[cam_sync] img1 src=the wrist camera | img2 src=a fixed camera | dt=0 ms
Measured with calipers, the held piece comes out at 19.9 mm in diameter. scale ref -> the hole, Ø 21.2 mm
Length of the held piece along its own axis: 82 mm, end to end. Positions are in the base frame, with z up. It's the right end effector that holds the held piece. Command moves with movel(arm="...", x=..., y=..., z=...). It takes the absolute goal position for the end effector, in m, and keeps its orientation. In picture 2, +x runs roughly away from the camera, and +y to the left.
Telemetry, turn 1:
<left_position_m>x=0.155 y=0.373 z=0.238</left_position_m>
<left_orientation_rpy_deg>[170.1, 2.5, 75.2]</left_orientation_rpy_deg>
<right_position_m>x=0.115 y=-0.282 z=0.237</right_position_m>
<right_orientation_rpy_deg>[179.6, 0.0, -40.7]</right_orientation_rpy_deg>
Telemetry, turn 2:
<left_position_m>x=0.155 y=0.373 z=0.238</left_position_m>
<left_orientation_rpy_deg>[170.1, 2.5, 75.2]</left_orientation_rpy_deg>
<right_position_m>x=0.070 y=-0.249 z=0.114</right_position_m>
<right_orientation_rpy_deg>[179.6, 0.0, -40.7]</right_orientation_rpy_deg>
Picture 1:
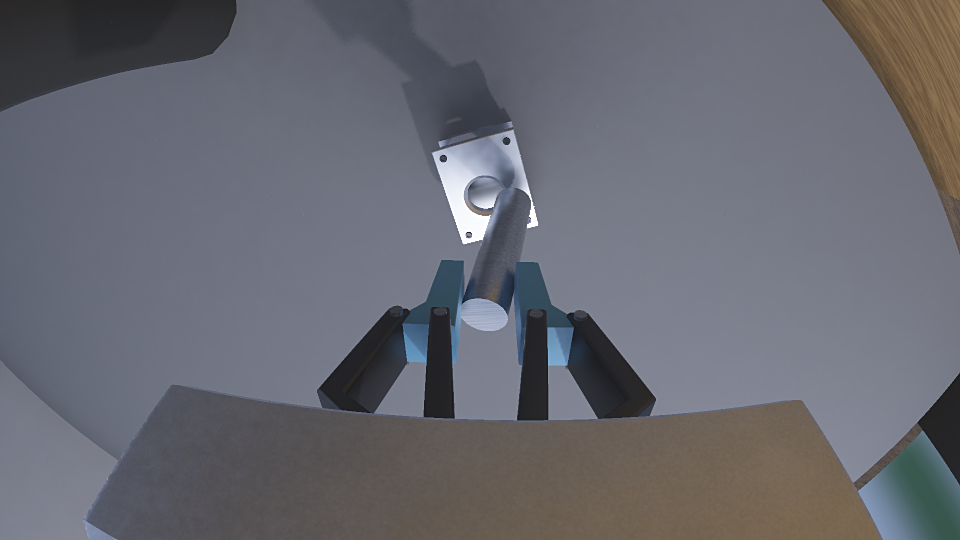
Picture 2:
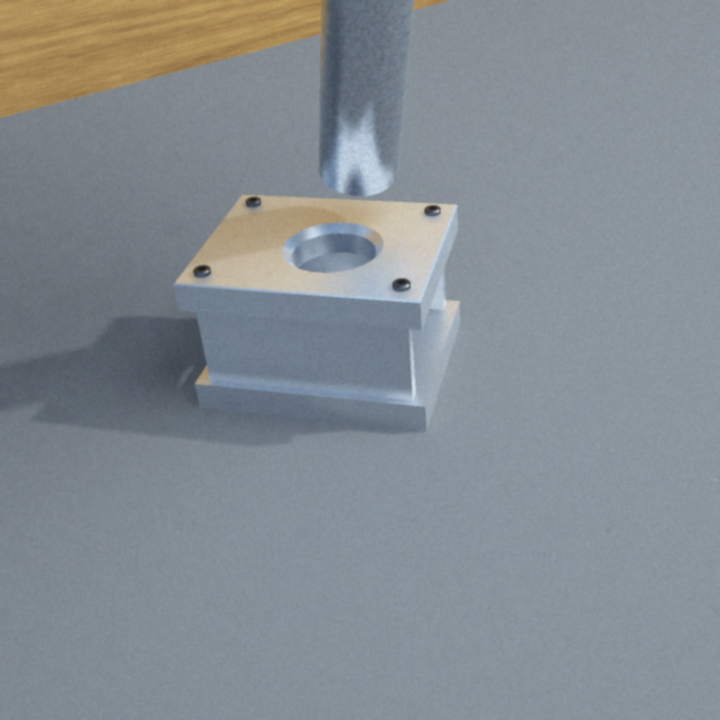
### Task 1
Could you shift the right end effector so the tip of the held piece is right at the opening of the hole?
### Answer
movel(arm="right", x=0.057, y=-0.240, z=0.100)
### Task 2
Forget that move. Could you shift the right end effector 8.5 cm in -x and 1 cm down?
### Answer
movel(arm="right", x=-0.015, y=-0.249, z=0.104)
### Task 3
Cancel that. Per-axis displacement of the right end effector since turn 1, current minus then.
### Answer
x=-0.045 y=0.033 z=-0.123
